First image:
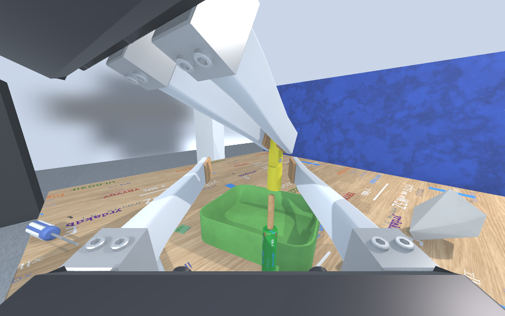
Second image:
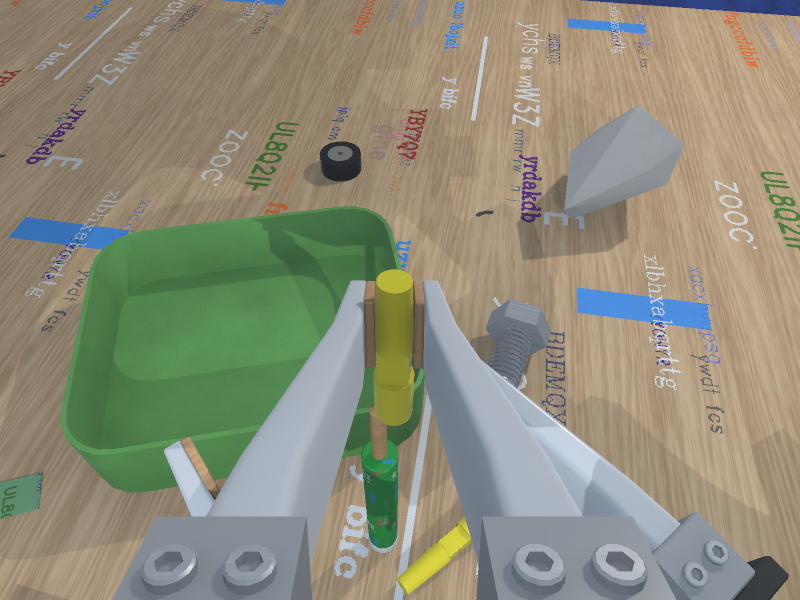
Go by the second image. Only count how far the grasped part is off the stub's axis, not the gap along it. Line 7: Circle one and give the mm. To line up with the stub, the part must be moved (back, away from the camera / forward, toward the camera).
Back, away from the camera, 6 mm
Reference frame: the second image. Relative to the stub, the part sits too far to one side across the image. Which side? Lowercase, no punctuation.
right
